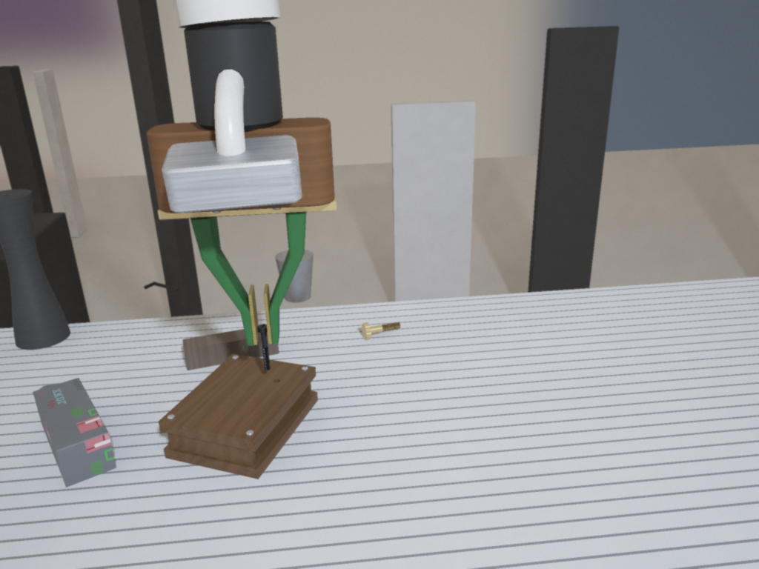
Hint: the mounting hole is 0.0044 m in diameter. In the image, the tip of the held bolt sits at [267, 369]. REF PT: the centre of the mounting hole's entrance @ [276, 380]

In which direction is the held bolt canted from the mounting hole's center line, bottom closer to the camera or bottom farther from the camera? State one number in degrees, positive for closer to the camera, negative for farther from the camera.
0.1
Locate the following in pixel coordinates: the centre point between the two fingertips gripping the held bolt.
[263, 338]
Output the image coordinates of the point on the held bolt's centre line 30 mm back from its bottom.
[263, 328]
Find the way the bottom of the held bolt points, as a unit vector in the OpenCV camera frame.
[0.03, 0.92, 0.39]
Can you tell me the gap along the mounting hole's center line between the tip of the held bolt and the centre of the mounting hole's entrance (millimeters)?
9 mm
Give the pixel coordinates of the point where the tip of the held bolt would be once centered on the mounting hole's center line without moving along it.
[275, 369]
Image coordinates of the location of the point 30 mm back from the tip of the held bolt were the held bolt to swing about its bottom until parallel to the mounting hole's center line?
[263, 328]
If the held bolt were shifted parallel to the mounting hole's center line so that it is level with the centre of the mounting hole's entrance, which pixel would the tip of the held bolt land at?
[268, 380]
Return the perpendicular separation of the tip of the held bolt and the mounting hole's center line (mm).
5 mm
